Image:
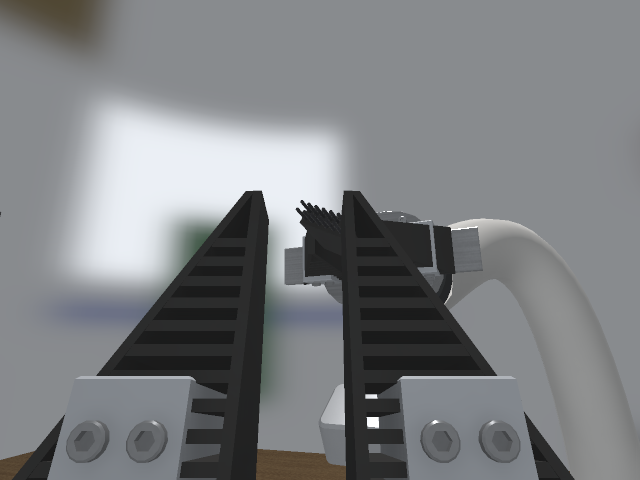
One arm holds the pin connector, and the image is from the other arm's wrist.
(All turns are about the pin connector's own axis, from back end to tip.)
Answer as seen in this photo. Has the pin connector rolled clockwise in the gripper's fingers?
yes
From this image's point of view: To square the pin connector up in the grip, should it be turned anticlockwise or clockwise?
anticlockwise
